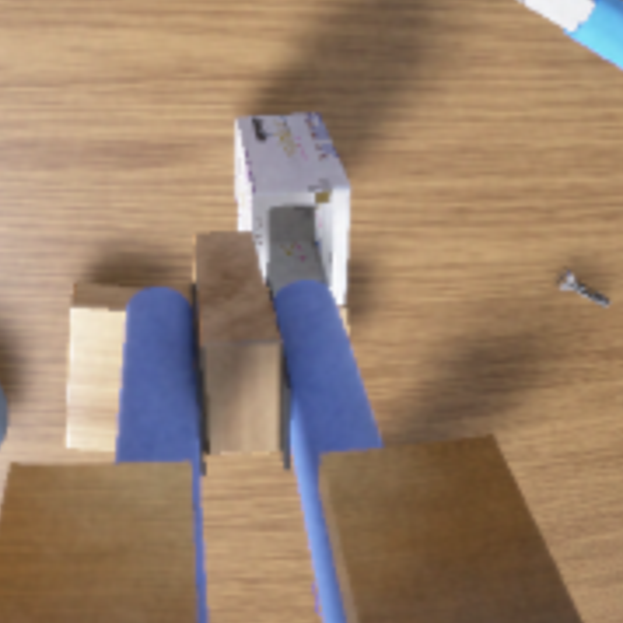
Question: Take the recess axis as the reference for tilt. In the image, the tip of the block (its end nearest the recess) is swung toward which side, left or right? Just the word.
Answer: left
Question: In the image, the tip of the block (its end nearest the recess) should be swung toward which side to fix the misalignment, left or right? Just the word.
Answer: right
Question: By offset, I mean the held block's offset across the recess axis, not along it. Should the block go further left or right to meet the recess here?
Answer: right
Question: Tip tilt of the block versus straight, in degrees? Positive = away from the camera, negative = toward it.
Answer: +10°
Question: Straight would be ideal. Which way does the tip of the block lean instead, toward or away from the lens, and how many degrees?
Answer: Away from the lens, 10°
